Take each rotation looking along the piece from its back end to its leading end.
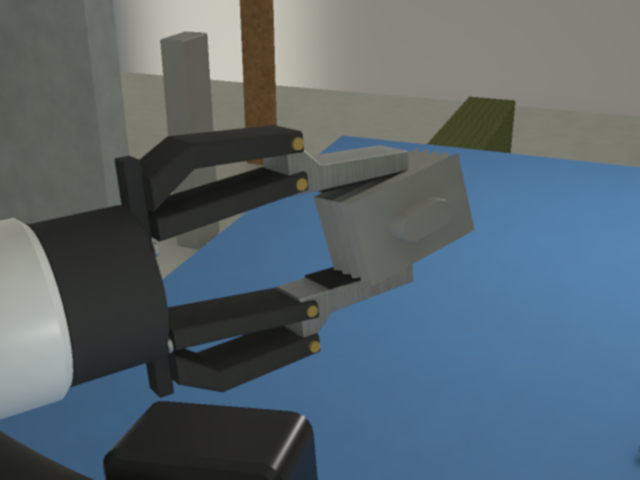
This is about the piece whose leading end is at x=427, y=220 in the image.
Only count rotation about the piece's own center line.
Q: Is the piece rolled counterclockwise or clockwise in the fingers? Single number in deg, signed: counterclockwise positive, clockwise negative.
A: -11
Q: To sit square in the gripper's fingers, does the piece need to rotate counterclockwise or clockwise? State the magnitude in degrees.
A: Counterclockwise, 11 degrees
